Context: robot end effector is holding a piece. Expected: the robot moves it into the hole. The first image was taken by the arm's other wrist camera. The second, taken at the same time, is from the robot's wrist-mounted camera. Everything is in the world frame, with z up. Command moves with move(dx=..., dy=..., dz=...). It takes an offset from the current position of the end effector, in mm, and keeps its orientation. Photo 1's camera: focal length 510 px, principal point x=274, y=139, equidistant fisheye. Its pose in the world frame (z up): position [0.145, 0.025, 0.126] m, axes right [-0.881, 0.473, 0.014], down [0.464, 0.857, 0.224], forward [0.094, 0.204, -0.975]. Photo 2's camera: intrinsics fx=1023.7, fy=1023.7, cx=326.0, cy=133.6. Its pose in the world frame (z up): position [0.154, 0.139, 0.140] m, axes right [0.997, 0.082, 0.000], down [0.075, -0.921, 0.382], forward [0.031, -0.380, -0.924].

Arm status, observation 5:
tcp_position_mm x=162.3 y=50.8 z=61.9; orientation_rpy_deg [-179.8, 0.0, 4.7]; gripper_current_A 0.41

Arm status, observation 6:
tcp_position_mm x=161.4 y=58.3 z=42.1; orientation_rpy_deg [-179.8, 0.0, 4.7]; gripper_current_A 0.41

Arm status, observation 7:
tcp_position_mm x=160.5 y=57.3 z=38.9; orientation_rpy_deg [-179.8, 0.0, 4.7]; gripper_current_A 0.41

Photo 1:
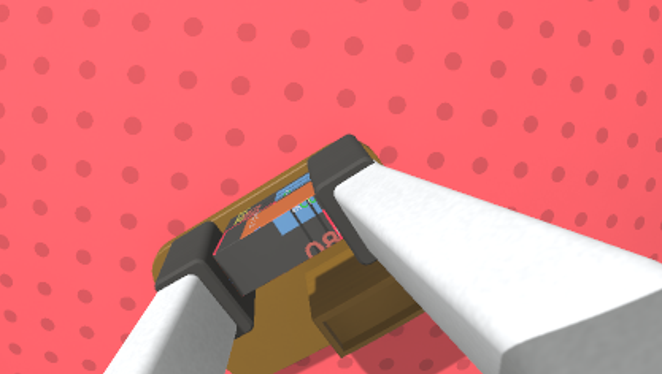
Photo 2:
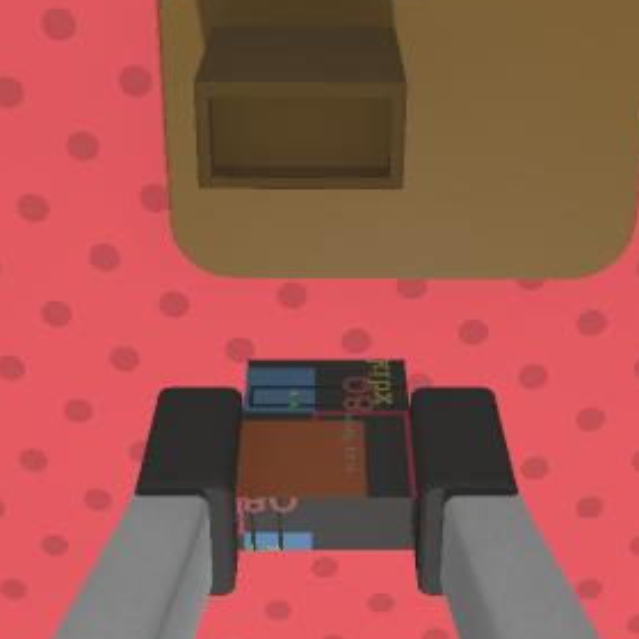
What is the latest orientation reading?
[-179.8, 0.0, 4.7]
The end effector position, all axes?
x=160.5 y=57.3 z=38.9
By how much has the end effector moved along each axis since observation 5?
x=-1.8 y=6.5 z=-23.0
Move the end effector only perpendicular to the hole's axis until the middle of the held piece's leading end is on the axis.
move(dx=-5.8, dy=33.4, dz=0.0)
